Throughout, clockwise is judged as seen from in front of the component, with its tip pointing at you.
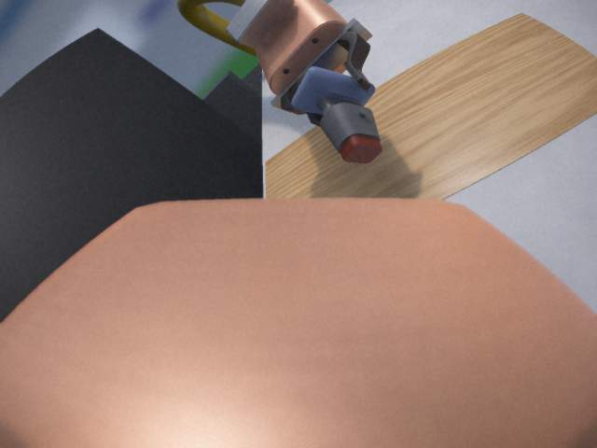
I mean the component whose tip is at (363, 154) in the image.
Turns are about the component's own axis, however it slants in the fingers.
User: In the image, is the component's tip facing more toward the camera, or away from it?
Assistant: toward
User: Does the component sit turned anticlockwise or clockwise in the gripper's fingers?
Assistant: anticlockwise
